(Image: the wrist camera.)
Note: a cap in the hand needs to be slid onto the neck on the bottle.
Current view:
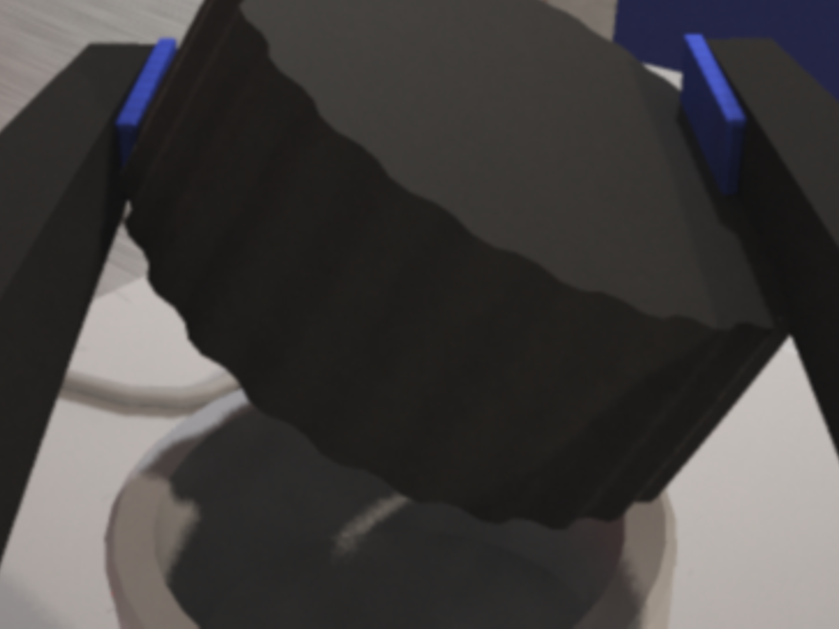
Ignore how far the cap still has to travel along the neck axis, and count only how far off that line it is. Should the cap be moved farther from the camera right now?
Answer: No
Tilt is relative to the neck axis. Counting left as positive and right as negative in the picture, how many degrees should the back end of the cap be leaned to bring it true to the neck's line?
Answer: 30°
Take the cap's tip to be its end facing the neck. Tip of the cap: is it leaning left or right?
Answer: Left.
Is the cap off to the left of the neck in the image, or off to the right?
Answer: It's off to the right.
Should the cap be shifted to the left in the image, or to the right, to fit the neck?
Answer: It should be shifted to the left.
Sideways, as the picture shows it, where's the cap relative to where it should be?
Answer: Too far right
